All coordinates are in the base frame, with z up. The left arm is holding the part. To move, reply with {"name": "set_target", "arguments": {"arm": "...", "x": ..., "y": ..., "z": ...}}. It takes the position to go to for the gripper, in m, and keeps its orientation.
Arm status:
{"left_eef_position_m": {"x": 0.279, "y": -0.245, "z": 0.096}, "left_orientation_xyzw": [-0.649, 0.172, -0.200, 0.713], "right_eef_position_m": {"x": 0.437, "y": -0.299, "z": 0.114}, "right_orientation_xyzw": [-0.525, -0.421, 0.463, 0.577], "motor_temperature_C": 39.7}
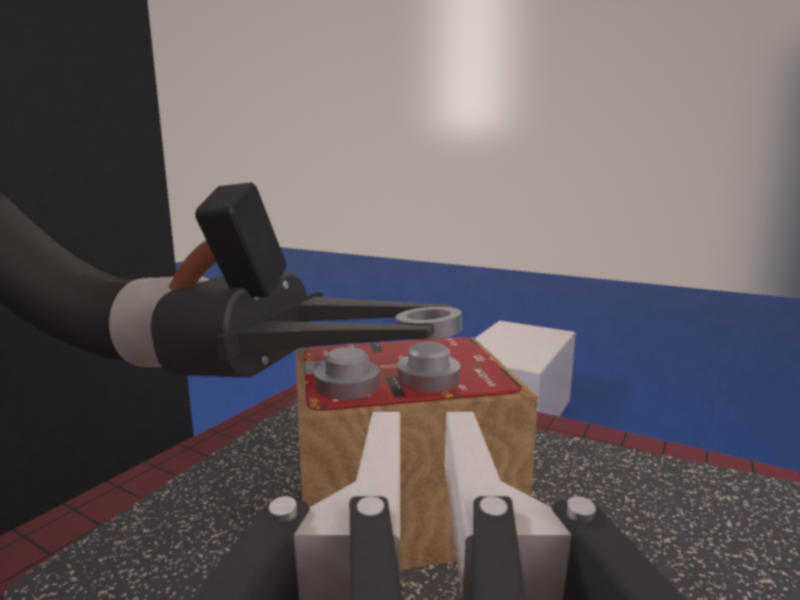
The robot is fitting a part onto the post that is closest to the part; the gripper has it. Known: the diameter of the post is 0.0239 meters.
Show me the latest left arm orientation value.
[-0.649, 0.172, -0.200, 0.713]
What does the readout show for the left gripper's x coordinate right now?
0.279 m
